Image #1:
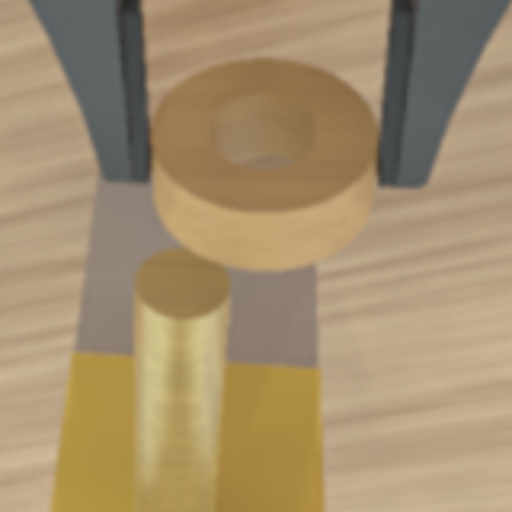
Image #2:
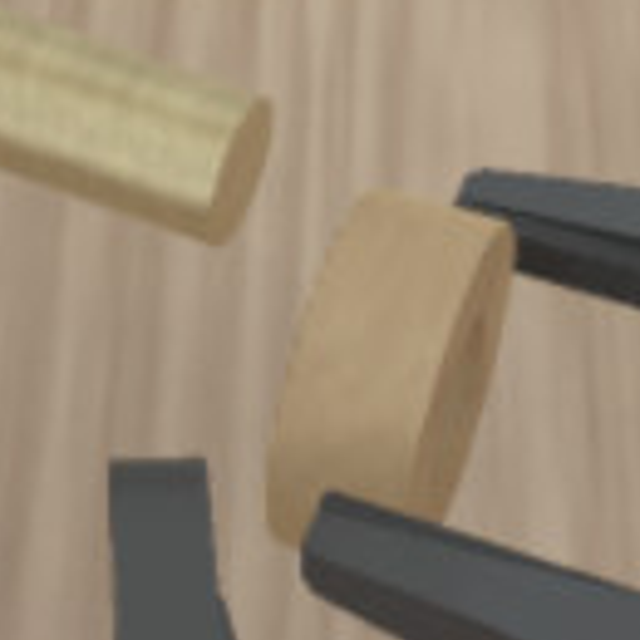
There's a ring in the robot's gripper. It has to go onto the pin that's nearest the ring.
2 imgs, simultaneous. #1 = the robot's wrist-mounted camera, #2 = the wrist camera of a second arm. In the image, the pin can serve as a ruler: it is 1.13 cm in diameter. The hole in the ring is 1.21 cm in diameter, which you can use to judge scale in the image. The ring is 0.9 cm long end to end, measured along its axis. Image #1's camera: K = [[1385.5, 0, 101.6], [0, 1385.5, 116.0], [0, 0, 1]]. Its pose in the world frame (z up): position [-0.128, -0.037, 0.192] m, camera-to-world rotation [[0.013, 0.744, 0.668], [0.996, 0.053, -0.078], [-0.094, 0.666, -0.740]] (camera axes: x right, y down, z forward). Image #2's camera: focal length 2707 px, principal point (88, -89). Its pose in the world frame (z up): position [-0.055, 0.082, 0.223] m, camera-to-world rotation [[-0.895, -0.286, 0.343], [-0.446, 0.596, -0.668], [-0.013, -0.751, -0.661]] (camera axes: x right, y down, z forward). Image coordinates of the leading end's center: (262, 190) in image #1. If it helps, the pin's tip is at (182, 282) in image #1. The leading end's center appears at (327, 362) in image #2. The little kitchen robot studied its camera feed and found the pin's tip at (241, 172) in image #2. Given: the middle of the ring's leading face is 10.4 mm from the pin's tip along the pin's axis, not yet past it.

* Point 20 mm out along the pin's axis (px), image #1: (187, 160)
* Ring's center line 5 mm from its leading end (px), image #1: (263, 159)
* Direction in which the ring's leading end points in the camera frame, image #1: [0.07, 0.74, 0.67]
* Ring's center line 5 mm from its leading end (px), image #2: (396, 384)
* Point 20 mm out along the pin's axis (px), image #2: (510, 266)
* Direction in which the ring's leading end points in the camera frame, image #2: [-0.92, -0.24, 0.31]
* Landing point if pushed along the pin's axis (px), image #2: (188, 310)
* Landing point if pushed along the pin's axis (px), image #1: (257, 251)
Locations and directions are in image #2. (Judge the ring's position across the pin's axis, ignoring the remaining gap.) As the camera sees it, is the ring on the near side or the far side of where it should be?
the near side
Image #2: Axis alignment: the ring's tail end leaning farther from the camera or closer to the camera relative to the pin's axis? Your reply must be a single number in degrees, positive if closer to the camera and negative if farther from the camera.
-1
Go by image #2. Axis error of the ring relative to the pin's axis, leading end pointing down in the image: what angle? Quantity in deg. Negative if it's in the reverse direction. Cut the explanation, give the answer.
3
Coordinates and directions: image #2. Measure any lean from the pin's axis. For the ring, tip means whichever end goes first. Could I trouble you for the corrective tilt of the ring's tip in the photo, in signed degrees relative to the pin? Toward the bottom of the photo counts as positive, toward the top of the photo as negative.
-3°
